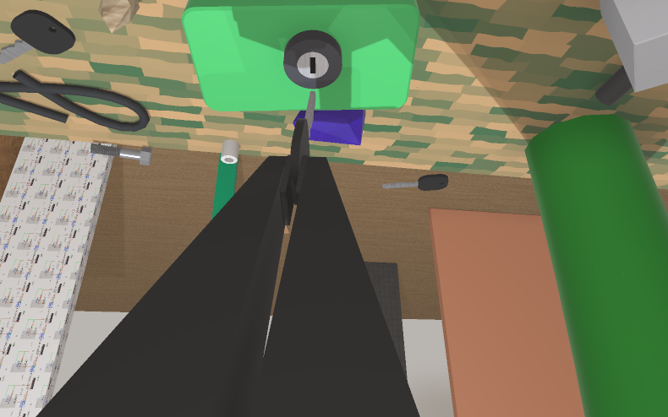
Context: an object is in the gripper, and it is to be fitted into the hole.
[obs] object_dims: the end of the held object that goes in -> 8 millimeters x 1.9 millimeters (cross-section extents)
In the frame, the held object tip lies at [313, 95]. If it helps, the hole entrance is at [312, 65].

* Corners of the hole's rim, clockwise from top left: [309, 57], [315, 57], [315, 73], [310, 73]
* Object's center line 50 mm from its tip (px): [299, 167]
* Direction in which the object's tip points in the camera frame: [0.07, -0.64, 0.77]
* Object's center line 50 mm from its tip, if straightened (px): [311, 183]
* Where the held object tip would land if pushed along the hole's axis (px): [314, 77]
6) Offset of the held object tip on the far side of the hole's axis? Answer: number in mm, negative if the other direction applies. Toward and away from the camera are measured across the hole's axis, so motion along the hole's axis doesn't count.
6.3
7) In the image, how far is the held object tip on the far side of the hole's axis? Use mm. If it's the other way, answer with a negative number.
6.3
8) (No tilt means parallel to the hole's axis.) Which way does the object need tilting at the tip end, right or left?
Left
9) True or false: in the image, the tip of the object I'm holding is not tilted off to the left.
True
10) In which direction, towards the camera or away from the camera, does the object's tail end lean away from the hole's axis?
Towards
